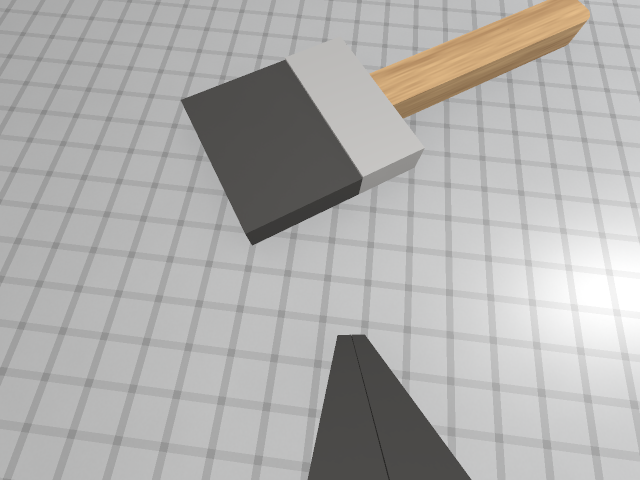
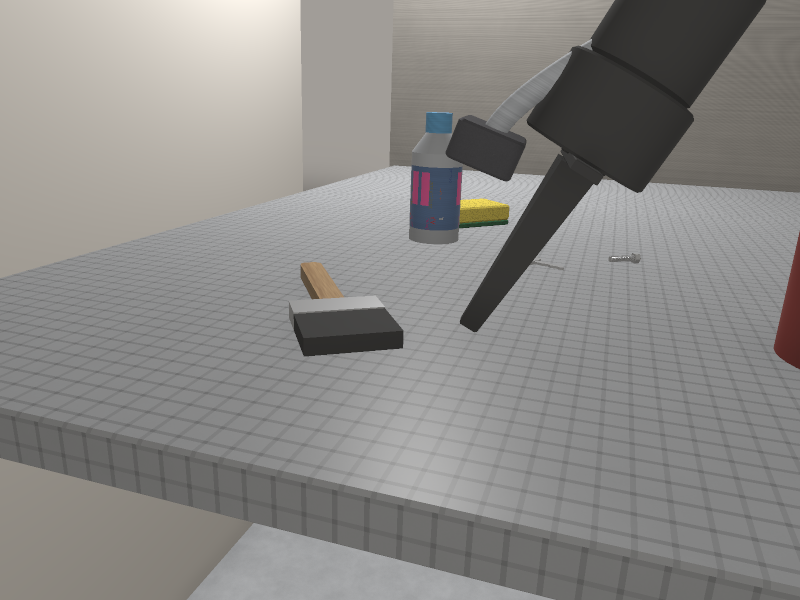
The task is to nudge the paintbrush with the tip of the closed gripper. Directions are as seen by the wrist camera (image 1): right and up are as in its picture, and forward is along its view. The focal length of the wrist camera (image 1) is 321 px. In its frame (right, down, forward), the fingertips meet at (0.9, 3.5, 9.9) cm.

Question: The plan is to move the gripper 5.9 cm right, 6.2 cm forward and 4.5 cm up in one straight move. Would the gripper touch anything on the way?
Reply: Yes.
